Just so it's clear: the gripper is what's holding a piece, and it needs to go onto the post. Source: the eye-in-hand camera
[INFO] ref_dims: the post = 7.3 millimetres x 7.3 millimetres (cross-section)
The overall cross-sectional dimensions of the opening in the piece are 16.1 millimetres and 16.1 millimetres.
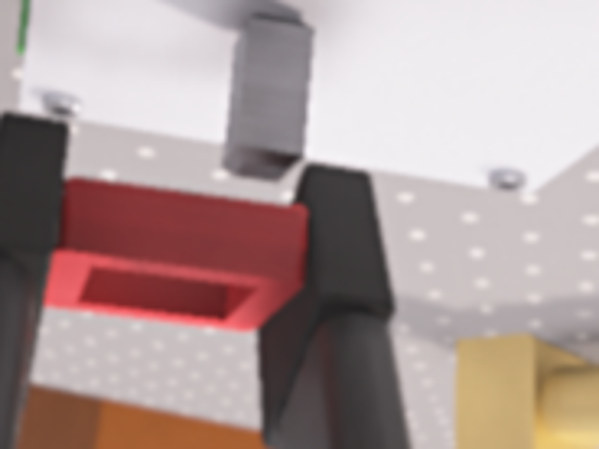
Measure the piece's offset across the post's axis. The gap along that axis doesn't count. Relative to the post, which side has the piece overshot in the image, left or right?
Left
